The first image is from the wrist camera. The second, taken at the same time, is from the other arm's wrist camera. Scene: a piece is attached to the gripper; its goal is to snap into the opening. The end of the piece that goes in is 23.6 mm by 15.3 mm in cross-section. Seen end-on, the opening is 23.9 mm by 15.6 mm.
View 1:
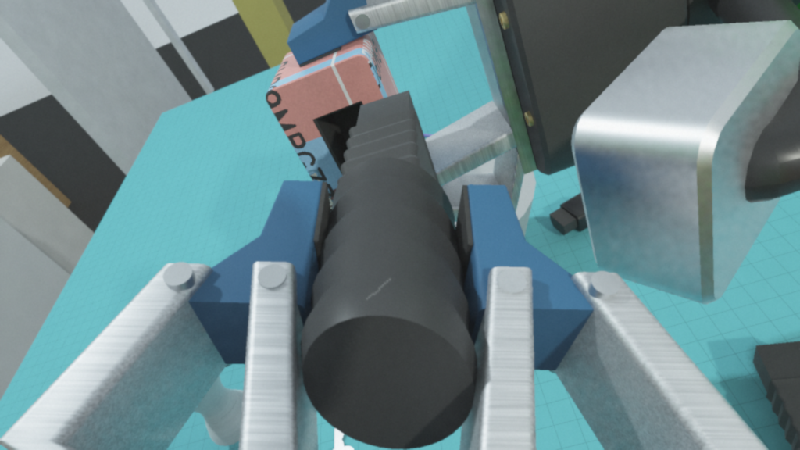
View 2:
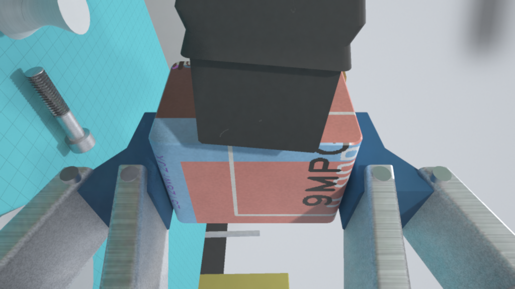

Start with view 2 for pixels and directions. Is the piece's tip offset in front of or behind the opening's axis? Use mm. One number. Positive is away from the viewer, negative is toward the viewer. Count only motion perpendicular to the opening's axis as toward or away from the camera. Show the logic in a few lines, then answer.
View 2: tip at (259, 123), opening at (252, 100)
View 1: tip at (396, 131), opening at (353, 143)
Let g be the gap along the axis, d the offset away from view 2's camera, and s the offset to the right in view 2
s ≈ 1.7 mm
In view 2 it looks -5.0 mm out along the axis: 0.77 g + 0.63 d - 0.01 s = -5.0
In view 1 it looks 13.0 mm across the axis (right is positive): -0.86 d - 0.52 s = 13.0
Solving: g = 6.7 mm, d = -16.1 mm
So: -16.1
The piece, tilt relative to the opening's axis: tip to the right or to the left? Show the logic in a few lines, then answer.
Tip at (259, 123)
20 mm back along its center line: (267, 37)
If it were straight, that would be at (260, 37)
The difference has a component of 7.2 px to the right
At about 5.89 px/mm, that's 7.2 / 5.89 = 1.2 mm
Its back end leans asin(1.2 / 20) = 3° that way, so its tip points to the left
So: left
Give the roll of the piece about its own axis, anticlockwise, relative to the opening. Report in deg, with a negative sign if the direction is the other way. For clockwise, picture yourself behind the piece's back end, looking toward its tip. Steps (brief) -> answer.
Across its tip, its midline runs from (207, 119) to (311, 128)
Matched to the opening, that would run from (207, 121) to (311, 125)
So it's rolled about 3° clockwise
So: -3
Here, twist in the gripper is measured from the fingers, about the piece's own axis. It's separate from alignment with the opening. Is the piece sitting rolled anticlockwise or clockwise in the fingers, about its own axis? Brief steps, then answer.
Across its tip, its midline runs from (207, 119) to (311, 128)
Square in the fingers, that would run from (213, 108) to (309, 140)
So it's rolled about 19° anticlockwise
So: anticlockwise
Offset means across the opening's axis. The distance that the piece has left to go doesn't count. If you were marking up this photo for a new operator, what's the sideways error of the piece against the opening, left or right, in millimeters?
Right, 1.7 mm
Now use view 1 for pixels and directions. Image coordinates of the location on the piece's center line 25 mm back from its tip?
(395, 167)
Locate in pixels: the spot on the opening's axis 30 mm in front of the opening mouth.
(347, 192)
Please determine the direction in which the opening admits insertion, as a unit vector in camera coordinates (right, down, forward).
[-0.02, -0.59, 0.80]
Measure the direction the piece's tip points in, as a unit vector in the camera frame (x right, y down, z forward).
[0.01, -0.55, 0.84]
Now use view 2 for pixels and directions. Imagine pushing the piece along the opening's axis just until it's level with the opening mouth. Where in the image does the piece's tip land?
(259, 145)
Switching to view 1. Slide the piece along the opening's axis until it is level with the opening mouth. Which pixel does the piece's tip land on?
(396, 122)
